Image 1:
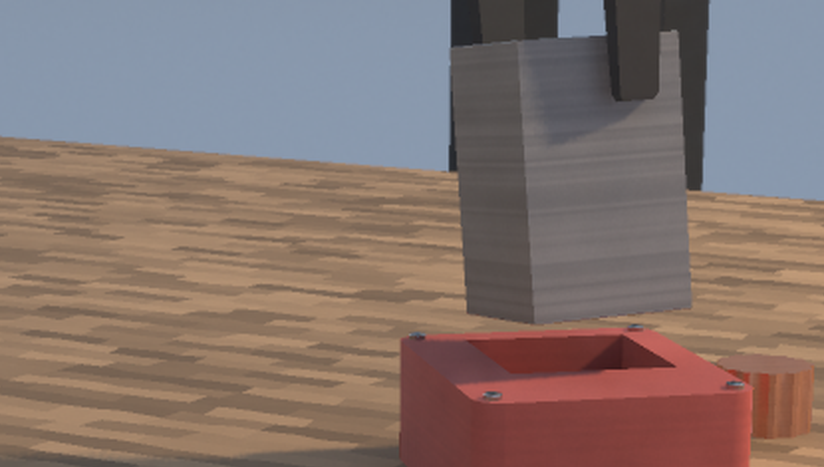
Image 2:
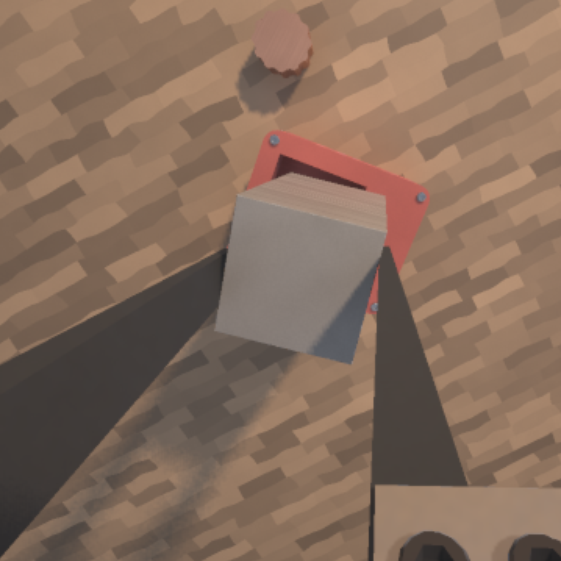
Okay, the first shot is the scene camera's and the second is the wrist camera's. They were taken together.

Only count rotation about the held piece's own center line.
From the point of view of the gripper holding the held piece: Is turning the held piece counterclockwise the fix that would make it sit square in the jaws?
Yes

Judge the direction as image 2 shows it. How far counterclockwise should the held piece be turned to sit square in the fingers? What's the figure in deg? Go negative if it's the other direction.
+16

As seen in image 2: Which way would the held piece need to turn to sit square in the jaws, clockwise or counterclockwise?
Counterclockwise
